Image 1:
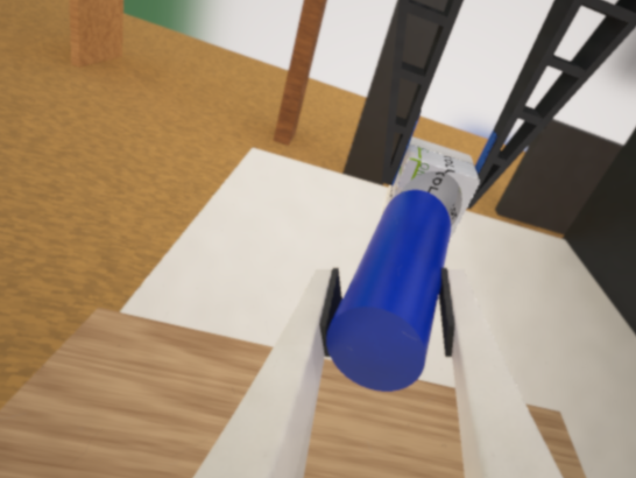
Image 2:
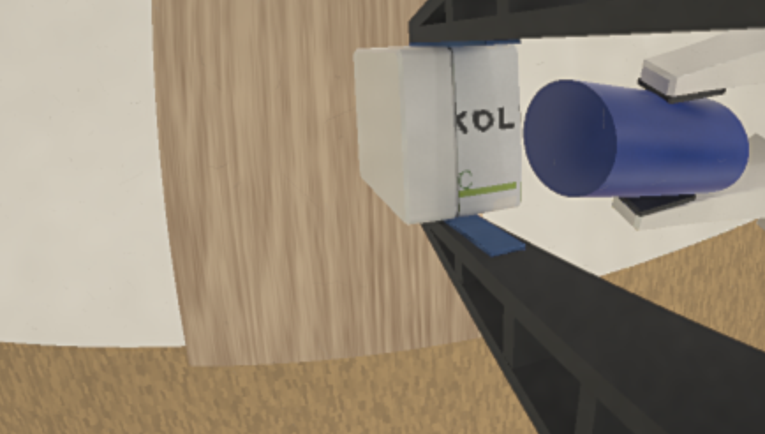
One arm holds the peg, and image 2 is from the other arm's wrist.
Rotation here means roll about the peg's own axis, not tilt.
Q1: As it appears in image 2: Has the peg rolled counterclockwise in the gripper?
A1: Yes

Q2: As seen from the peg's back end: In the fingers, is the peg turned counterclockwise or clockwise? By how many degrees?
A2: Clockwise, 9°

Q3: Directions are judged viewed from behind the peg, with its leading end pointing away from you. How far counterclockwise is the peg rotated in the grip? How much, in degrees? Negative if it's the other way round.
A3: -9

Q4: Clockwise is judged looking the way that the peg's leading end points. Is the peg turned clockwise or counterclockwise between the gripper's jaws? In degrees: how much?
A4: Clockwise, 9°
